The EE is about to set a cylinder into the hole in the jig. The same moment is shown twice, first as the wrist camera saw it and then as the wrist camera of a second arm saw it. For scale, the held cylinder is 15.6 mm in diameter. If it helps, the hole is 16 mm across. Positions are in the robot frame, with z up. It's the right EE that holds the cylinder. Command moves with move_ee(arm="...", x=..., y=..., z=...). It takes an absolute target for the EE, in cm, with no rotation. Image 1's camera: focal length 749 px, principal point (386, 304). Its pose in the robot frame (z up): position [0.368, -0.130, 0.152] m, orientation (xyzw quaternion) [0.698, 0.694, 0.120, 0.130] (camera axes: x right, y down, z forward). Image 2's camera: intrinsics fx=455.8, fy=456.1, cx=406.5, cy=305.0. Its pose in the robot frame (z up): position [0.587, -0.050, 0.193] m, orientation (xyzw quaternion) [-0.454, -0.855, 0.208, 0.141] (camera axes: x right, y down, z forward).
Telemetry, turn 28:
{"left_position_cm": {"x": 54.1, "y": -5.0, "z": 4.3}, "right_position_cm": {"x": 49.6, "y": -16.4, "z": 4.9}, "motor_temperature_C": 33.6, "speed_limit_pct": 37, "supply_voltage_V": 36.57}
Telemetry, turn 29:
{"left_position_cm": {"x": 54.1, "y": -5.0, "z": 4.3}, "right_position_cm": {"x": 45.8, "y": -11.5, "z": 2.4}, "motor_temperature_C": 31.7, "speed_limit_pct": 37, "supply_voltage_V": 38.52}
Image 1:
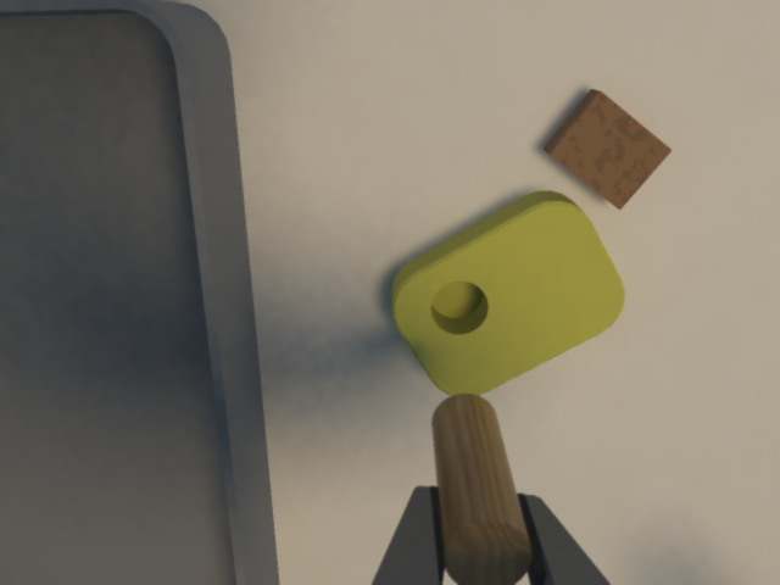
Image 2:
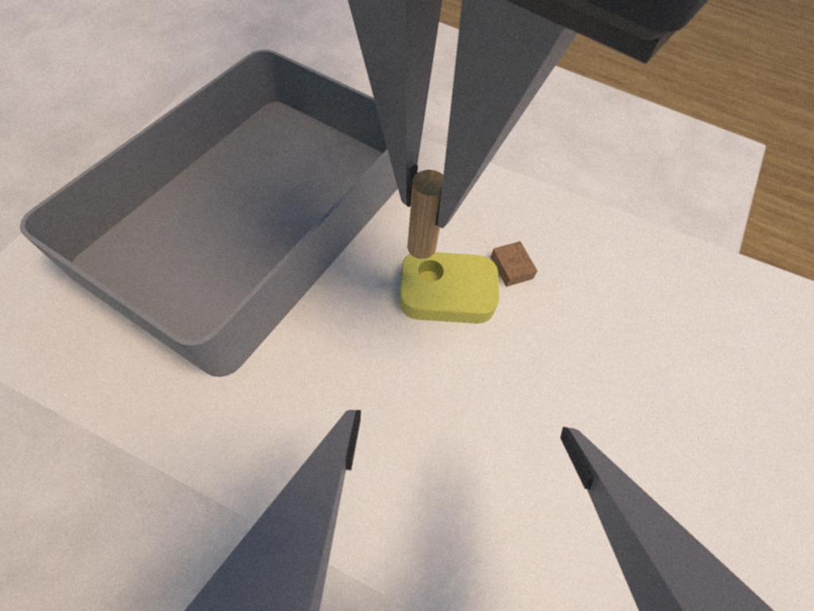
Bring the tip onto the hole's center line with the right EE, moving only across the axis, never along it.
move_ee(arm="right", x=44.4, y=-11.3, z=2.4)
